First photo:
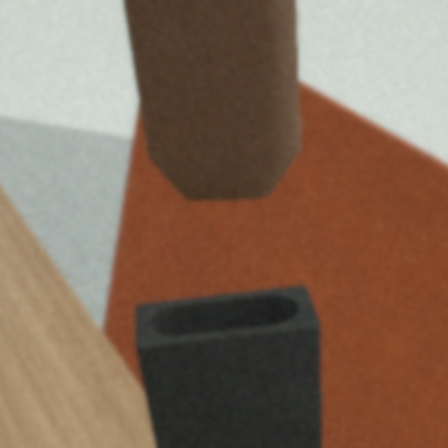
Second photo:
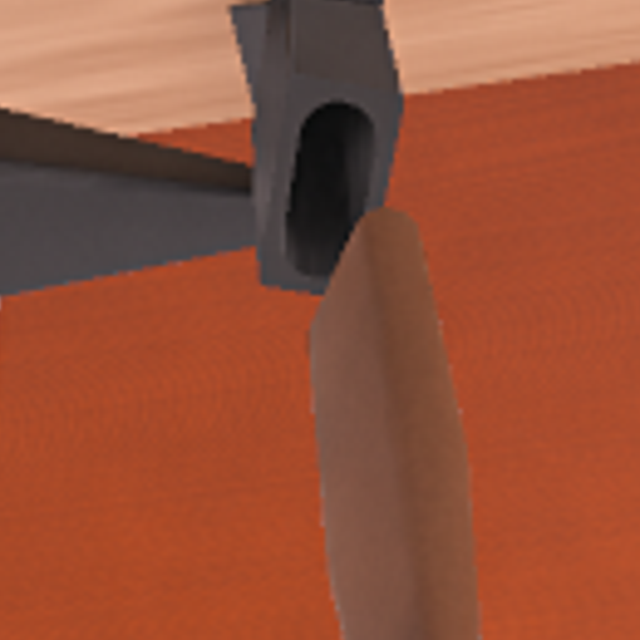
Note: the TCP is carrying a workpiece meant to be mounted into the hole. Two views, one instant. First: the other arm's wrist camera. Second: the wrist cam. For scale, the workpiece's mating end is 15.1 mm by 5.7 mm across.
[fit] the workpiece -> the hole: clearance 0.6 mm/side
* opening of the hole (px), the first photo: (224, 314)
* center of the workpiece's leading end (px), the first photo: (227, 194)
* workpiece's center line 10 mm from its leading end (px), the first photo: (217, 82)
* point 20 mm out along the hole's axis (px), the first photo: (202, 112)
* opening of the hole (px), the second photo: (329, 193)
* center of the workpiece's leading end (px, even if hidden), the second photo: (360, 270)
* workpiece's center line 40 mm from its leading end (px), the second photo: (397, 519)
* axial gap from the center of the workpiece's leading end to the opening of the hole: 1.18 cm
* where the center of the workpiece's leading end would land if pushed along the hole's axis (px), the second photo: (352, 215)
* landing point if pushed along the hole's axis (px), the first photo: (237, 303)
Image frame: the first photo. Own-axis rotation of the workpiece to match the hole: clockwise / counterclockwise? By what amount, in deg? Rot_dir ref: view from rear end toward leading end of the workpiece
counterclockwise, 13 deg
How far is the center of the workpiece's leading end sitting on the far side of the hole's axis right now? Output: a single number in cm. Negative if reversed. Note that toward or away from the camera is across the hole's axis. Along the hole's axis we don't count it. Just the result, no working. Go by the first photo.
0.24
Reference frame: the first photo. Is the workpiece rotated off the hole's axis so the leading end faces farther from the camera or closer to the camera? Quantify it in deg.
0 deg
